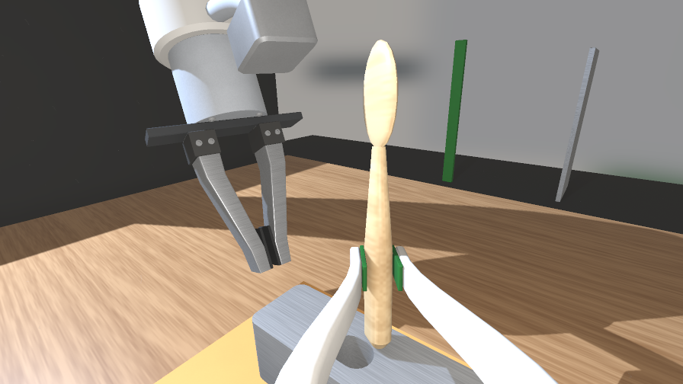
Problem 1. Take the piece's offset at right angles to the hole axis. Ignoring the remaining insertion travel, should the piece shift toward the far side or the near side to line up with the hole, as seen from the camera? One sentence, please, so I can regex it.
It should shift toward the near side.
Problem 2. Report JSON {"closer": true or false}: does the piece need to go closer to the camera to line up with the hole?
{"closer": true}
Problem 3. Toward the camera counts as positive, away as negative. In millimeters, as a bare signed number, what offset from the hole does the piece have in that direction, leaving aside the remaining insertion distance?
-4.6
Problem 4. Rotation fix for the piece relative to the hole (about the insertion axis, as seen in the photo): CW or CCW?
CCW
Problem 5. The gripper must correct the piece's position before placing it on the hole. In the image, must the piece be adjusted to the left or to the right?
To the left
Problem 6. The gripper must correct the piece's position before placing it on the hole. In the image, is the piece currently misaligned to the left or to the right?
To the right
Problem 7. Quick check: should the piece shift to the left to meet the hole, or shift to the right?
It should shift to the left.
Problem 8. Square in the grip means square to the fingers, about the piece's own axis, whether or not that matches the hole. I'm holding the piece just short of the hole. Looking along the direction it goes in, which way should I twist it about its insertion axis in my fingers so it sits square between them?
Clockwise
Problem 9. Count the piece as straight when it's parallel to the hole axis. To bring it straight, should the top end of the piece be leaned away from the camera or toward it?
Lean it 10 degrees toward the camera.
